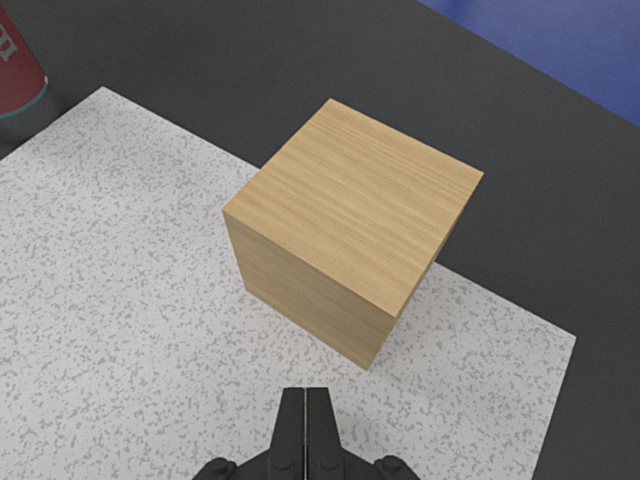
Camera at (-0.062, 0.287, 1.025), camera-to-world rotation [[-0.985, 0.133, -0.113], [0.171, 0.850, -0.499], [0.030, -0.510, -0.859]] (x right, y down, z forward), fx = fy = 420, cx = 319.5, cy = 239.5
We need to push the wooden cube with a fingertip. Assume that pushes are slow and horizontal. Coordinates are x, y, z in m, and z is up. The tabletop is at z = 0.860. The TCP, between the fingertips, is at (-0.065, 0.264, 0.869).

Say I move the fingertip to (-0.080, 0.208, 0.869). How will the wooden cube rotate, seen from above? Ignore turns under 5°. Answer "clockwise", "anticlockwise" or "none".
clockwise

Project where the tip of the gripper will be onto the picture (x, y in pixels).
(319, 265)

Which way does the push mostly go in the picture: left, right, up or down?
up

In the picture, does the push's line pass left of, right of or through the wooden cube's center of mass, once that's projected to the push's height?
Left of it
